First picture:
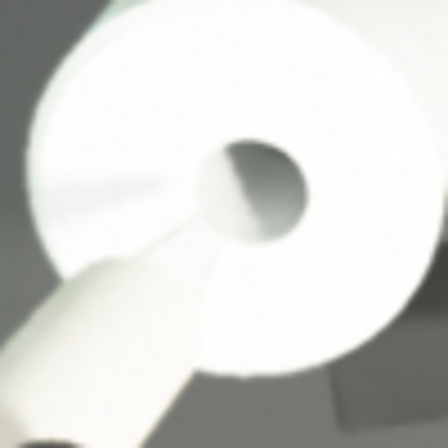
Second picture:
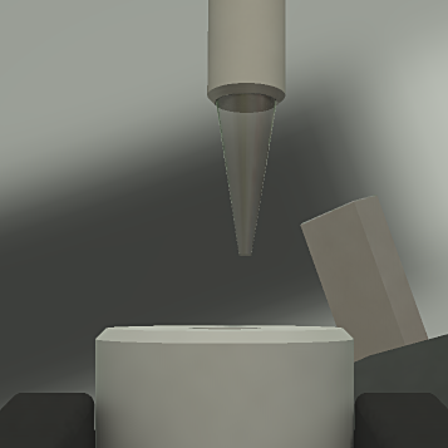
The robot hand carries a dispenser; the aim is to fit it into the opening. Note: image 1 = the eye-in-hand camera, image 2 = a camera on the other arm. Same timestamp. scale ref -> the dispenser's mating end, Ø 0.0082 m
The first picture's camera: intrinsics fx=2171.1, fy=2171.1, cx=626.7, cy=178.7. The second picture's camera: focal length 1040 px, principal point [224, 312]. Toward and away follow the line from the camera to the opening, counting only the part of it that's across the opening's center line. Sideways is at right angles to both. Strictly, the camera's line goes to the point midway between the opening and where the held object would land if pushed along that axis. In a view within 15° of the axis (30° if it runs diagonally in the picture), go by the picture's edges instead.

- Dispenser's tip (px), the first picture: [226, 206]
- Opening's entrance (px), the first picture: [252, 192]
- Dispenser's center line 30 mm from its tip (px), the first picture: [87, 376]
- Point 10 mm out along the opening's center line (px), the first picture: [230, 239]
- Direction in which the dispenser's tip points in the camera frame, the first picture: [0.14, -0.36, 0.92]
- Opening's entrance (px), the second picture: [224, 328]
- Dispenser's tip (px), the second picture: [245, 255]
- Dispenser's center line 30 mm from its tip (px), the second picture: [246, 38]
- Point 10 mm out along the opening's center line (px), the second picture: [224, 253]
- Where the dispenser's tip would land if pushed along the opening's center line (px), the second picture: [245, 328]
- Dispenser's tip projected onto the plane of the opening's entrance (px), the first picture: [248, 162]

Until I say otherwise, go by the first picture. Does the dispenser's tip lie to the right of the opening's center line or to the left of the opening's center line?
Left

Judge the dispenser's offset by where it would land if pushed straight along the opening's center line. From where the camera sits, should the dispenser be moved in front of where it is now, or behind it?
behind

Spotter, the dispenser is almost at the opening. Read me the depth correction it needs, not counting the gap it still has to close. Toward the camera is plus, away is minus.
-2.3 mm

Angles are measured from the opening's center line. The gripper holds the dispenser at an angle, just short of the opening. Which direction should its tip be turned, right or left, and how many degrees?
Left, 6 degrees

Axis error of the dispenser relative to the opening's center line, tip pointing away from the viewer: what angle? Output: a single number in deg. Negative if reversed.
-4

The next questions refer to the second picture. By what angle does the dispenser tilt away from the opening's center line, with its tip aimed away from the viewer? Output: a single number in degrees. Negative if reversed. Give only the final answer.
-7

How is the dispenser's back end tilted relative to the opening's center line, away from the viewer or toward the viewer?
Away

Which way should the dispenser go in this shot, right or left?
It should go left.

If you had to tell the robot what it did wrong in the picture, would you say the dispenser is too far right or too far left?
I'd say it's too far right.
